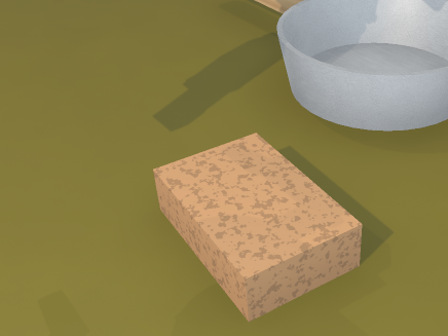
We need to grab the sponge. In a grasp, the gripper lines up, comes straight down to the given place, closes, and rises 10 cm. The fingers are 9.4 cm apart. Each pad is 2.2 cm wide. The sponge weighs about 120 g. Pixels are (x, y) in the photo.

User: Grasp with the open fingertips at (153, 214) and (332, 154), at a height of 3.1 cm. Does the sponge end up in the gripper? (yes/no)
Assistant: no
